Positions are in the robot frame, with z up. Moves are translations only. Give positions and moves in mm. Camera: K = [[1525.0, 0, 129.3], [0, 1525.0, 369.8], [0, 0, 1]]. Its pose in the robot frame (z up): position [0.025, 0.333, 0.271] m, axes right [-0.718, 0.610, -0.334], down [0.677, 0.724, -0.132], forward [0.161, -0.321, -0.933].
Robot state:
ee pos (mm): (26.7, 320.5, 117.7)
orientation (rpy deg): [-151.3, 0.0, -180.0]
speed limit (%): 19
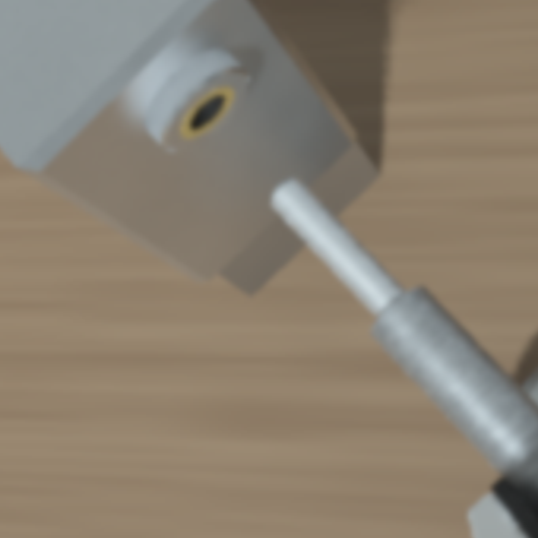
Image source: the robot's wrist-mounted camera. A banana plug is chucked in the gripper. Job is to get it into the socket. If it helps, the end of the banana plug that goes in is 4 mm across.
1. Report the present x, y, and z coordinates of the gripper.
(26.7, 320.5, 117.7)
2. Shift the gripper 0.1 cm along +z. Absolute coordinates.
(26.7, 320.5, 118.7)
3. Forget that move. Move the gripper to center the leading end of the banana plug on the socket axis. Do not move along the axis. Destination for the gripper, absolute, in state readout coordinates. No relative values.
(26.9, 320.5, 125.5)
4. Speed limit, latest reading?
19%
